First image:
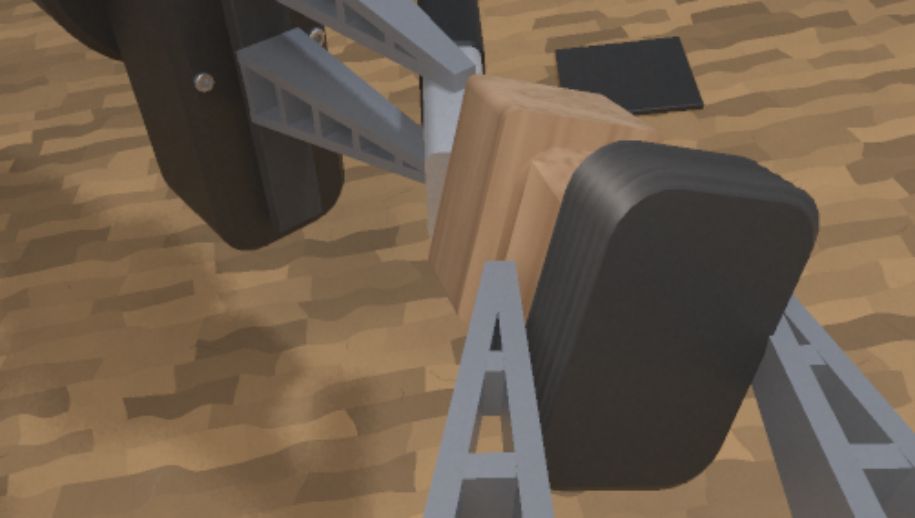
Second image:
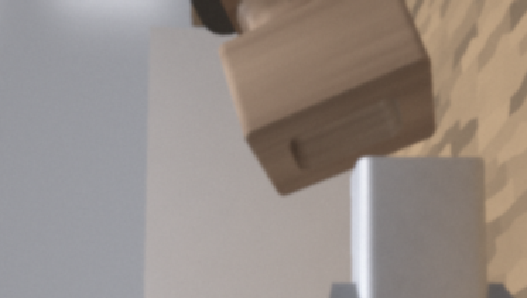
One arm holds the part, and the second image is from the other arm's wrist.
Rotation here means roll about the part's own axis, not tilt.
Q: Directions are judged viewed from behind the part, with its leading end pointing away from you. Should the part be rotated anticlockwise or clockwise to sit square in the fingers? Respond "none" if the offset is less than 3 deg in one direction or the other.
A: Anticlockwise

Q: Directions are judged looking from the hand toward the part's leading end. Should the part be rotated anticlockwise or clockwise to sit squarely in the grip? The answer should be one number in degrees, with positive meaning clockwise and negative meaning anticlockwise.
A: -12
